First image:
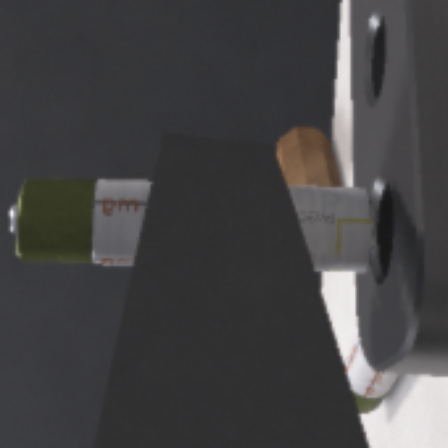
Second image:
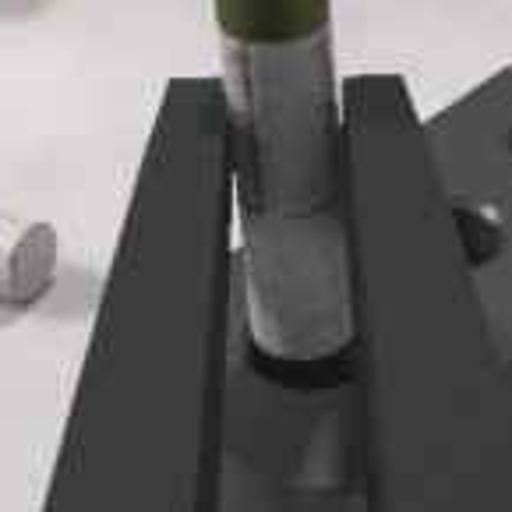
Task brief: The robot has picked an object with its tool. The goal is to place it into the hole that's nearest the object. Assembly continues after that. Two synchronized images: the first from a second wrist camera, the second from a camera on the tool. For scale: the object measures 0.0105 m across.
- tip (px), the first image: (366, 229)
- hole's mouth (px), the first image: (380, 228)
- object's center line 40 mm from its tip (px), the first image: (53, 220)
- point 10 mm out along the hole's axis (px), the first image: (302, 222)
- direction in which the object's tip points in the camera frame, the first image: [1.00, 0.03, 0.00]
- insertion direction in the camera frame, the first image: [1.00, 0.08, 0.01]
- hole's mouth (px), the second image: (309, 341)
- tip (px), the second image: (304, 326)
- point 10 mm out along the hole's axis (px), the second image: (306, 257)
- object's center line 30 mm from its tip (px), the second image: (278, 61)
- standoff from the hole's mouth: 1.7 mm
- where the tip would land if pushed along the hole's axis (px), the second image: (304, 339)
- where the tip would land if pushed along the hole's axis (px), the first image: (379, 230)

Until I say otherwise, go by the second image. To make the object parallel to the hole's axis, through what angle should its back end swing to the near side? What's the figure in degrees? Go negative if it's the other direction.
0

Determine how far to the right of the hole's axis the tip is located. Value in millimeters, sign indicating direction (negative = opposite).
-0.5

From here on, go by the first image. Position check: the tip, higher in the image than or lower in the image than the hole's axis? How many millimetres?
lower, 0.3 mm

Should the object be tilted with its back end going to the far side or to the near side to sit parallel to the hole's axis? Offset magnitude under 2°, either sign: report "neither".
neither
